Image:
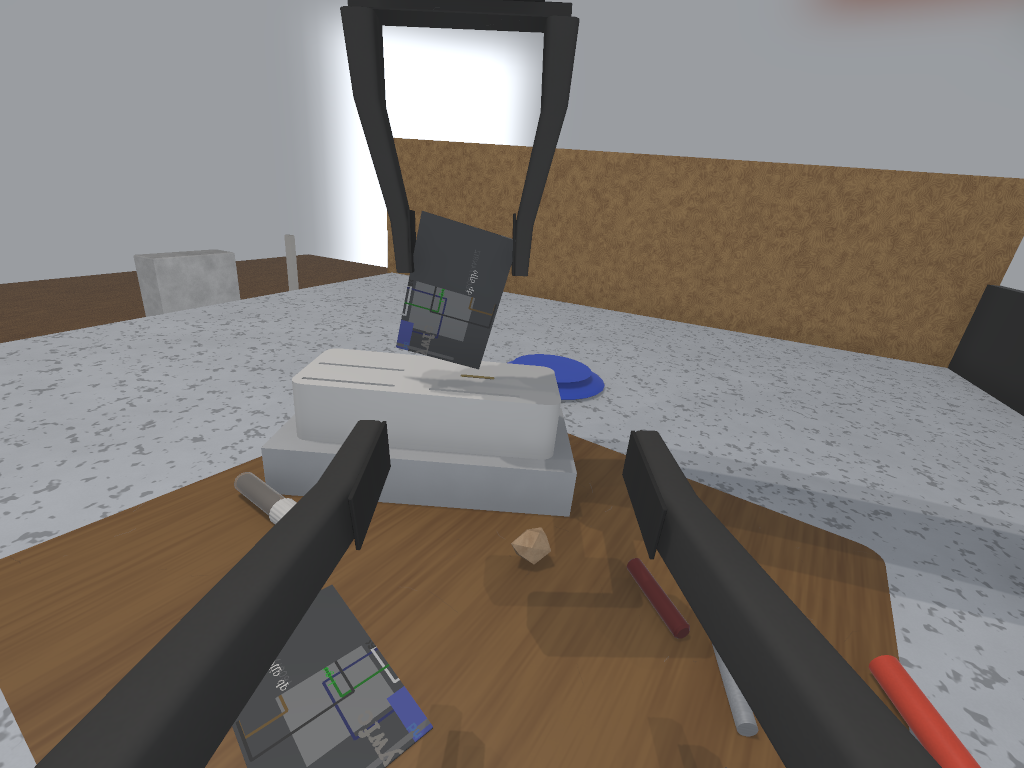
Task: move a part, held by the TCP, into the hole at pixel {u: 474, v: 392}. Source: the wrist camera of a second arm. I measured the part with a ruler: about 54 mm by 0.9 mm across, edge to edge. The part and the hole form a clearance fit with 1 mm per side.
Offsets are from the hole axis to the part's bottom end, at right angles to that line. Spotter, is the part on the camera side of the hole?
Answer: No

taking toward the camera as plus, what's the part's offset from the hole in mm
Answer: -19.0 mm

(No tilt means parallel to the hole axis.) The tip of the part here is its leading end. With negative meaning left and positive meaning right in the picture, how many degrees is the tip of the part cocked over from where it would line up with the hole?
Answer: -11°

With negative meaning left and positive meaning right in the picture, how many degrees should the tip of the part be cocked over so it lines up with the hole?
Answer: 11°

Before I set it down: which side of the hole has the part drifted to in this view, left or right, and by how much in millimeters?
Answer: Left, 23.8 millimeters

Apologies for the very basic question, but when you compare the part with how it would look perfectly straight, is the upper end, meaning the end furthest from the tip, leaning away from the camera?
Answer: No

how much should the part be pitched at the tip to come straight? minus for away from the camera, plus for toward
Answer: +11°

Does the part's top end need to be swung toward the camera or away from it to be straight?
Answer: The top end needs to be swung away from the camera.
